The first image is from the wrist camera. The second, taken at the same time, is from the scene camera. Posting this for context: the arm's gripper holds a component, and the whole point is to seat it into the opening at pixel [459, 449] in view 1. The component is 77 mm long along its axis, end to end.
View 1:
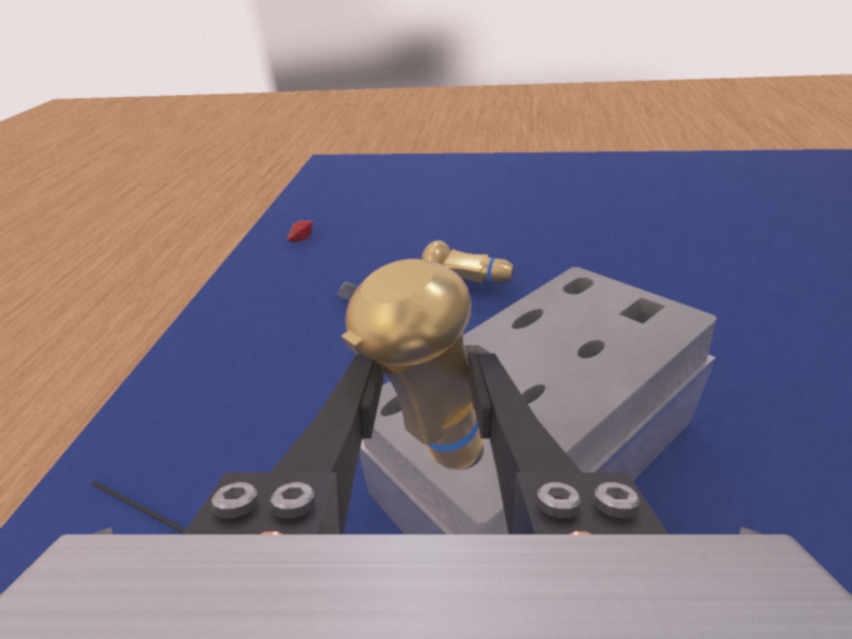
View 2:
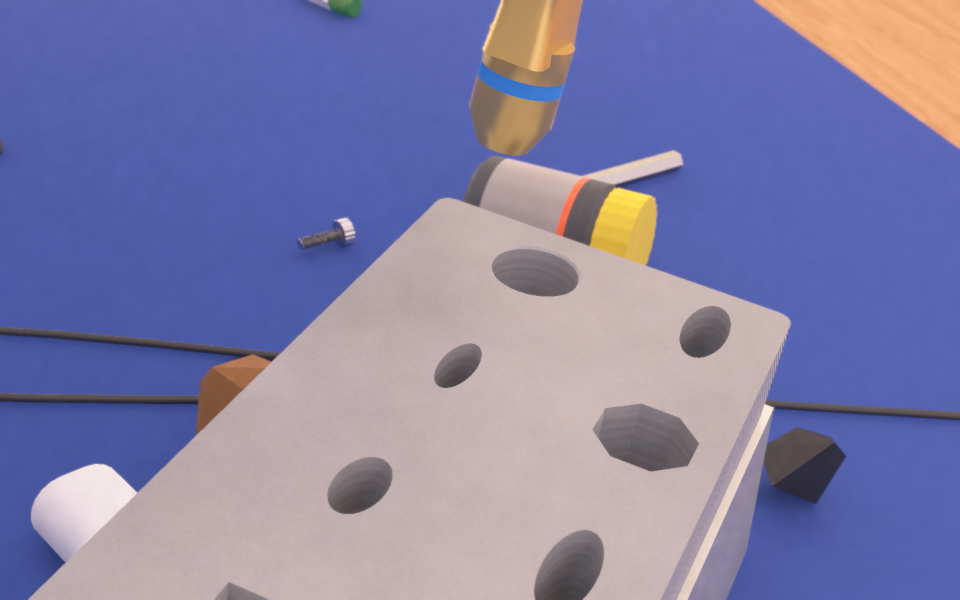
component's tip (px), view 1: (459, 455)
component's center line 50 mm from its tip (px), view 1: (423, 353)
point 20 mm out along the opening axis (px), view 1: (454, 415)
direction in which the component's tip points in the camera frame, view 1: [0.26, 0.78, 0.57]
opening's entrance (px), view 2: (535, 270)
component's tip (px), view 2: (502, 143)
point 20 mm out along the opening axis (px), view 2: (551, 196)
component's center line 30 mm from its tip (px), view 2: (536, 23)
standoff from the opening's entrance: 2.20 cm
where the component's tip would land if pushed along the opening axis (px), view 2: (488, 223)
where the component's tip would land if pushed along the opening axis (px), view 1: (465, 493)
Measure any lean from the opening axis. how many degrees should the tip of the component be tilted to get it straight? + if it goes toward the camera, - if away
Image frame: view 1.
+1.7°
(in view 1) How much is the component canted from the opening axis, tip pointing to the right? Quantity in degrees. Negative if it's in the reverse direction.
7.5
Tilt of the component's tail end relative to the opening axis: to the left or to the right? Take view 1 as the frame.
left
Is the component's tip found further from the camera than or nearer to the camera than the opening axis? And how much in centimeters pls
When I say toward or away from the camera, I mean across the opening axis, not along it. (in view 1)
nearer, 2.19 cm
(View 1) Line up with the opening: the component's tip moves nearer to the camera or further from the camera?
further
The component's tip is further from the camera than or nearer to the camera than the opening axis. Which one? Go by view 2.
further
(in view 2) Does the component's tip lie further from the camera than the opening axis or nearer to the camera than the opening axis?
further
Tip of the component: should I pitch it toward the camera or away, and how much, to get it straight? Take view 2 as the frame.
Away, 6.0°
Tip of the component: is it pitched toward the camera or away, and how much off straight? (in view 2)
Toward, 6.0°
